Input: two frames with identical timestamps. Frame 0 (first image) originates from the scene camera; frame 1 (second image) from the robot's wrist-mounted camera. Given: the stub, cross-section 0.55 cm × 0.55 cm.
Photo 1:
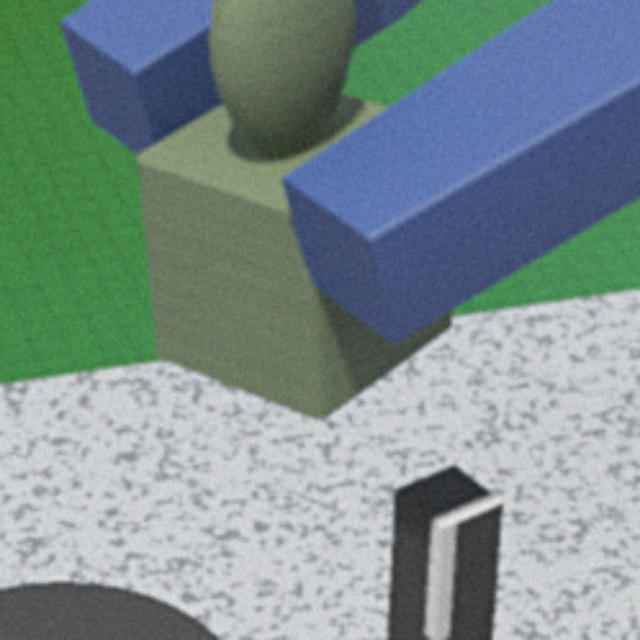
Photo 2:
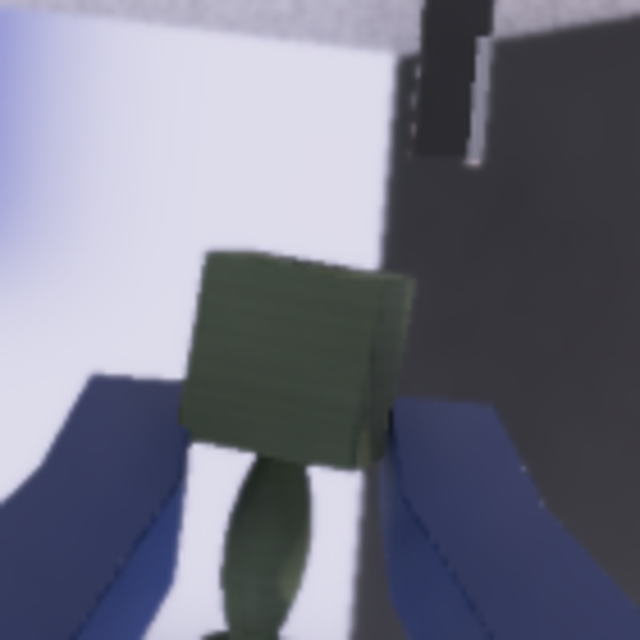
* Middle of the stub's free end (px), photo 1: (449, 495)
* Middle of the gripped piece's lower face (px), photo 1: (305, 342)
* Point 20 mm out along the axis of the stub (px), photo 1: (464, 253)
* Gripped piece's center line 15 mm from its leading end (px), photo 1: (292, 154)
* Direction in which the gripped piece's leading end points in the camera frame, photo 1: [0.07, 0.89, 0.45]
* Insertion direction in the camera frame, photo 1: [-0.02, 0.88, 0.48]
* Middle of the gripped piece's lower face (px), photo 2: (313, 263)
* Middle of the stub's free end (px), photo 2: (445, 158)
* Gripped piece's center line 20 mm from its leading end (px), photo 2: (275, 494)
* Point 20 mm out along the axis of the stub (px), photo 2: (426, 400)
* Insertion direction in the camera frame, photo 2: [0.08, -1.00, 0.02]
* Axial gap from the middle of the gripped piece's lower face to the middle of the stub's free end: 9.5 mm
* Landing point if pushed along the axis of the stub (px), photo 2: (322, 152)
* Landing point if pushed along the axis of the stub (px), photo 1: (301, 452)

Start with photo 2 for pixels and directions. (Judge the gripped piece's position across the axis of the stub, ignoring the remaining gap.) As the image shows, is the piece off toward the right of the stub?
No

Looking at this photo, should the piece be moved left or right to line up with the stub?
It should be moved right.

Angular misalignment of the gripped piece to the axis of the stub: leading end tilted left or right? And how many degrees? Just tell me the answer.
5 deg right

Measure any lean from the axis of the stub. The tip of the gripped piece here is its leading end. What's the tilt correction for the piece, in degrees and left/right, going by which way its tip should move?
5° left

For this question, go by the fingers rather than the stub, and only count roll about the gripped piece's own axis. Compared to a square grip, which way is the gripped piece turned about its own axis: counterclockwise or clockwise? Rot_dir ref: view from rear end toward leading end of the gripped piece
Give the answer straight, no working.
Counterclockwise

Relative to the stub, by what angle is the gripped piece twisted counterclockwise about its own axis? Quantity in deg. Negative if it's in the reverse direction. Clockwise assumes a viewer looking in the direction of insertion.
14

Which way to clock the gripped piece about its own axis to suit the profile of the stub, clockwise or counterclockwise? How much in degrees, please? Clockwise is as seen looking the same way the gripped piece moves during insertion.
14 deg clockwise

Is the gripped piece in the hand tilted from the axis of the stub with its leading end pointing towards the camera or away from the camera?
Towards

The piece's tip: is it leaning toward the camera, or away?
toward

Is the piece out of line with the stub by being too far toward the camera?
No

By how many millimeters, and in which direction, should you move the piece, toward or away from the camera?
4.9 mm toward the camera

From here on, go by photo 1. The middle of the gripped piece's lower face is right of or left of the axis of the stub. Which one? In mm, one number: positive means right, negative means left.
-10.7

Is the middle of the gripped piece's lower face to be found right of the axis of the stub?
No
